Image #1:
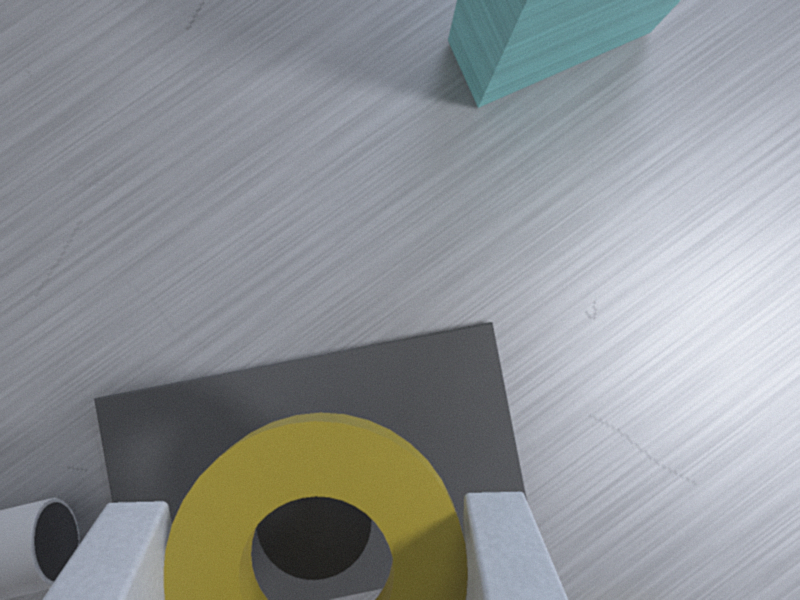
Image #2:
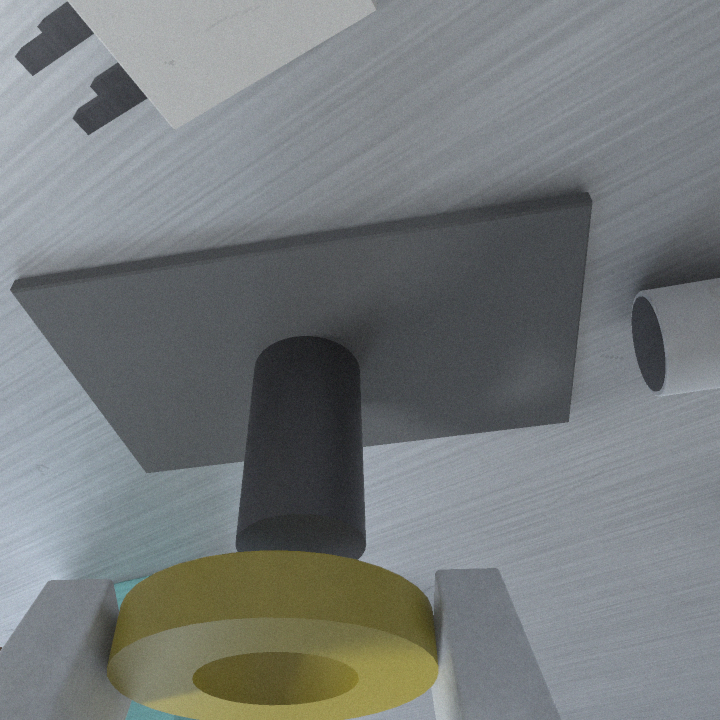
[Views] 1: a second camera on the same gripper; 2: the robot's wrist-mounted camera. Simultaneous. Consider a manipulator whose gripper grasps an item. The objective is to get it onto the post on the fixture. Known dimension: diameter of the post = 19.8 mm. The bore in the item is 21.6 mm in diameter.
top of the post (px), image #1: (314, 521)
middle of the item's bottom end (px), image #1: (322, 552)
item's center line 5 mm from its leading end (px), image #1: (318, 565)
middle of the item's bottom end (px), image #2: (279, 620)
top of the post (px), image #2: (301, 546)
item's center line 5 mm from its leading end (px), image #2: (277, 657)
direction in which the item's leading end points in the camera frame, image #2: [-0.03, -0.74, 0.68]
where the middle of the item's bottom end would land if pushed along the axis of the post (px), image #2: (284, 544)
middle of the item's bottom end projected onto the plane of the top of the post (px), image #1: (329, 526)
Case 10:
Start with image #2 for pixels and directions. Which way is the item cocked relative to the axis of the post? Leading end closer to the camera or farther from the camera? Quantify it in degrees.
0°
